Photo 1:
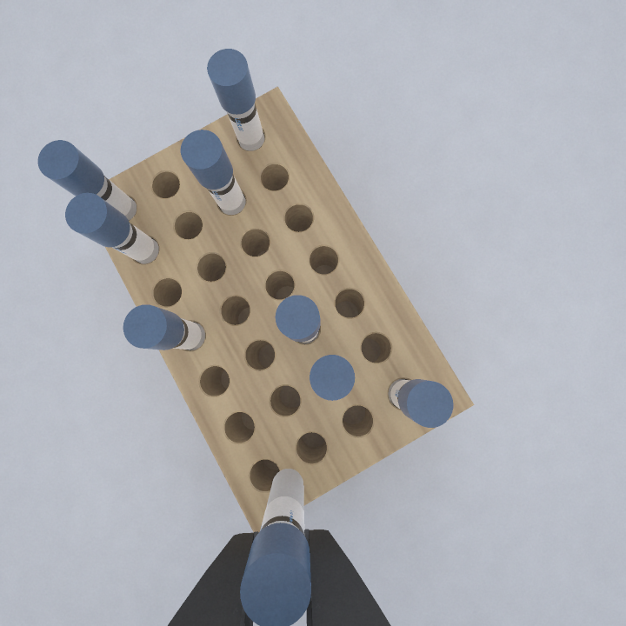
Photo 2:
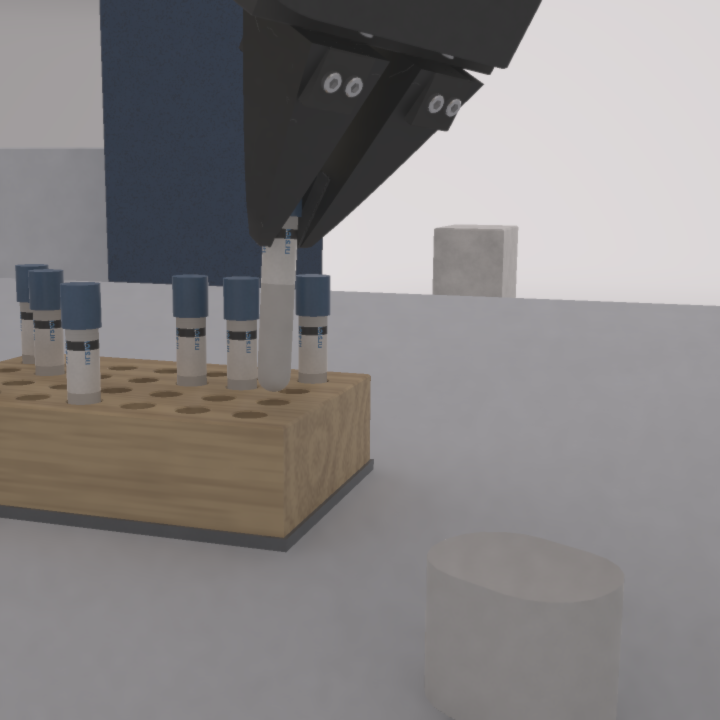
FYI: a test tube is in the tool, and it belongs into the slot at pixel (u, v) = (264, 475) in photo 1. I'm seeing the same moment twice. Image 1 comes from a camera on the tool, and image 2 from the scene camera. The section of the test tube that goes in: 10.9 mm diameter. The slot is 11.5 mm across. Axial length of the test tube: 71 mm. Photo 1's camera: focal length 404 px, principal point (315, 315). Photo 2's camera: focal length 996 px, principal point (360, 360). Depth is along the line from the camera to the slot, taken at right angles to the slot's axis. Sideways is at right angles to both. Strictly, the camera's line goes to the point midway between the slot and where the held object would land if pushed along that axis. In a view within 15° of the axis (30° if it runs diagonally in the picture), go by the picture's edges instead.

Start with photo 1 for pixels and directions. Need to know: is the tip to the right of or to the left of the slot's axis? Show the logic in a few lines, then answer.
Tip at (288, 480), slot at (264, 475)
Gap along the axis ≈ 6.3 mm
Pushed straight in, it lands at (290, 476)
Its miss has a component of 23.1 px to the right
Scale that way ≈ 2.68 px/mm
Offset = 23.1 / 2.68 = 8.6 mm
Final answer: Right

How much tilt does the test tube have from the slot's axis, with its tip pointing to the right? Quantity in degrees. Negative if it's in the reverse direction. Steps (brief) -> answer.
Tip at (288, 480)
50 mm back along its center line: (281, 540)
If it were straight, that would be at (268, 541)
The difference has a component of 12.2 px to the right
At about 4.28 px/mm, that's 12.2 / 4.28 = 2.9 mm
Its rear end leans asin(2.9 / 50) = 3° that way, so its tip points to the left
Final answer: -3

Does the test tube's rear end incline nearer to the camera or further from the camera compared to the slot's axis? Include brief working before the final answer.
Tip at (288, 480)
50 mm back along its center line: (281, 540)
If it were straight, that would be at (268, 541)
The difference has a component of 6.4 px nearer to the camera
At about 4.45 px/mm, that's 6.4 / 4.45 = 1.4 mm
Its rear end leans asin(1.4 / 50) = 2° that way, so its tip points further from the camera
Final answer: Nearer

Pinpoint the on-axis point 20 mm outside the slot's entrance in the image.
(255, 492)

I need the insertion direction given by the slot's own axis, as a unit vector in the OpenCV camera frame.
[0.03, 0.12, 0.99]

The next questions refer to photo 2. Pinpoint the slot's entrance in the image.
(250, 414)

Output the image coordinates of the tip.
(273, 391)

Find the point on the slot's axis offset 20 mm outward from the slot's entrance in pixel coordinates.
(249, 352)

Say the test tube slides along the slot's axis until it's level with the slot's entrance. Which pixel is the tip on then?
(273, 410)
